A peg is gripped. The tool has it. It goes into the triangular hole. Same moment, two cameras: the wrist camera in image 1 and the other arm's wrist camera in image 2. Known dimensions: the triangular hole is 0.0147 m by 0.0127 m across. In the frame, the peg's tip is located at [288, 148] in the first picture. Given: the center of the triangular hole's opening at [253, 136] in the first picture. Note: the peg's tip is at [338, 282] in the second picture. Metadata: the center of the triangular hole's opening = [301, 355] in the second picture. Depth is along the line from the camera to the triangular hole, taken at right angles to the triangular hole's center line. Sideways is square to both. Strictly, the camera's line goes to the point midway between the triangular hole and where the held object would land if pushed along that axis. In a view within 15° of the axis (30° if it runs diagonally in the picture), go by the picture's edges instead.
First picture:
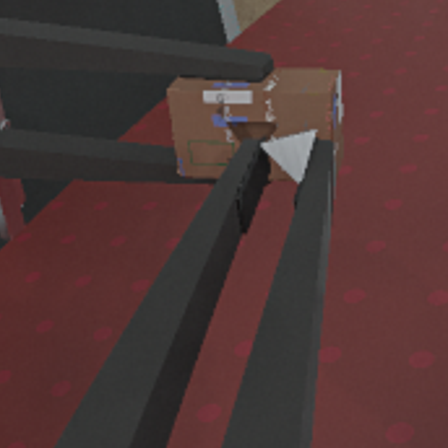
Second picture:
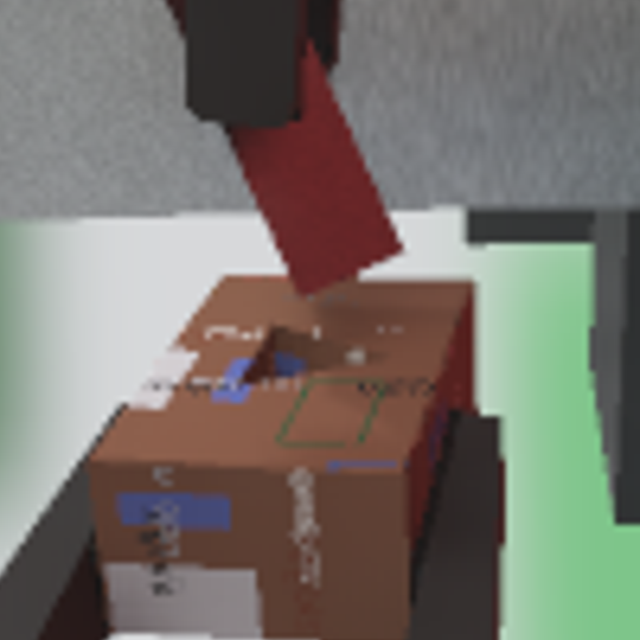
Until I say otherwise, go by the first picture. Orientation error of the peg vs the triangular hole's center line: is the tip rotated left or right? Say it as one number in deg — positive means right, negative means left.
0

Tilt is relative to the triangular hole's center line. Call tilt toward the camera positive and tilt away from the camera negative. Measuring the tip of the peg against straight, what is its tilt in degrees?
-29°

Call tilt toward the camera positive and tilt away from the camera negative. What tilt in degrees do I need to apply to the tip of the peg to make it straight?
+29°

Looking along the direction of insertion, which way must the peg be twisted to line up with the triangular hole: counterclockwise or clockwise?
clockwise

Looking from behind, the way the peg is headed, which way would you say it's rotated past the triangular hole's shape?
Counterclockwise.

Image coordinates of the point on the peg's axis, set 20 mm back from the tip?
[290, 151]

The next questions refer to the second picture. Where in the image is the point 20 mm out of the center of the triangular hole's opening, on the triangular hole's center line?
[289, 137]

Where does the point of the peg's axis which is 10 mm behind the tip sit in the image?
[294, 184]

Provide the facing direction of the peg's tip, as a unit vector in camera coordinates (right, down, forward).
[0.41, 0.91, 0.12]

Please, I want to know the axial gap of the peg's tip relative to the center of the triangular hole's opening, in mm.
3.3 mm

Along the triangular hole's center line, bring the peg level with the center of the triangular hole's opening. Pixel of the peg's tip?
[339, 315]

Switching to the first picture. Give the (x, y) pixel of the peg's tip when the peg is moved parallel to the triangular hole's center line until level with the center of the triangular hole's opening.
[290, 143]
